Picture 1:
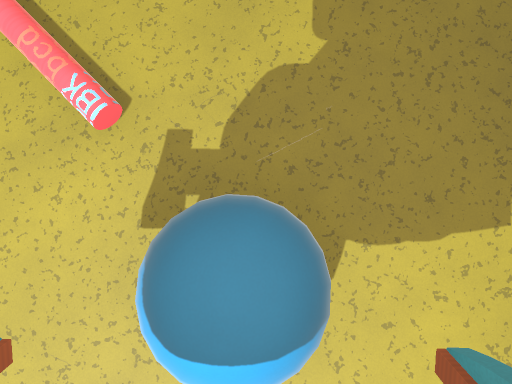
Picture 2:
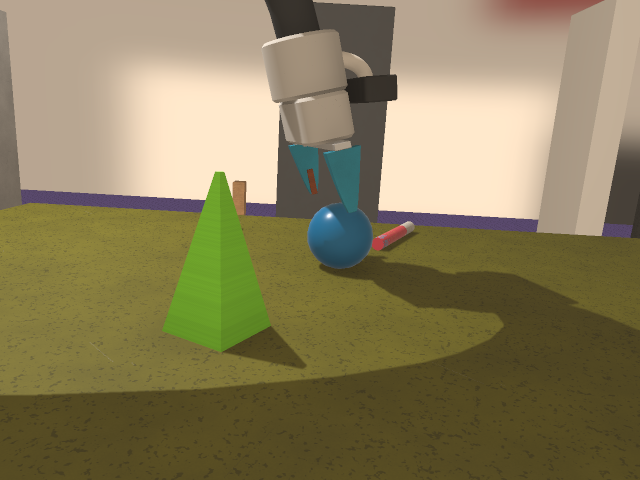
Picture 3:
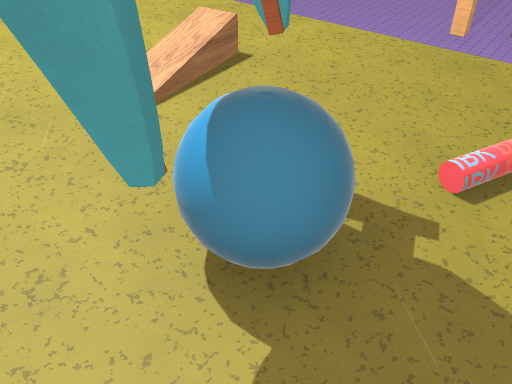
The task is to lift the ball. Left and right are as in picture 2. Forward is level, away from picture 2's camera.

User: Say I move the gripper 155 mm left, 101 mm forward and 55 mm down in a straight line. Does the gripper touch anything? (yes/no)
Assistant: yes
